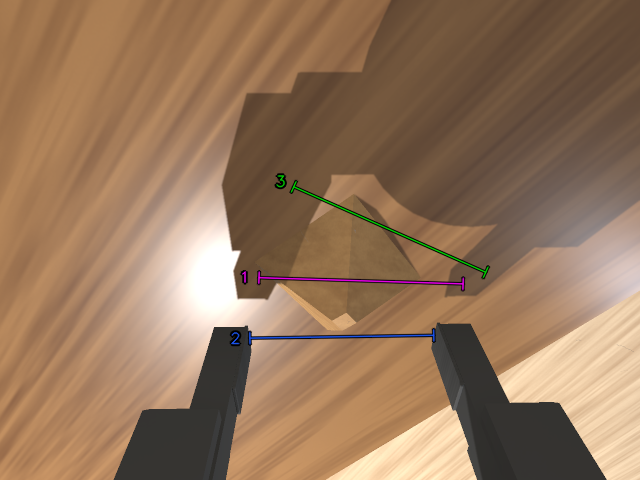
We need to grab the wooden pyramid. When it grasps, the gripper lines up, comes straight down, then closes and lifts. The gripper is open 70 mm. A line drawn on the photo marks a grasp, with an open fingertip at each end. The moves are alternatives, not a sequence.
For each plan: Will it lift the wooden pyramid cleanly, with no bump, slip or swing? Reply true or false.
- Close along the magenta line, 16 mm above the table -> false
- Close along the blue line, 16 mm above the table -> false
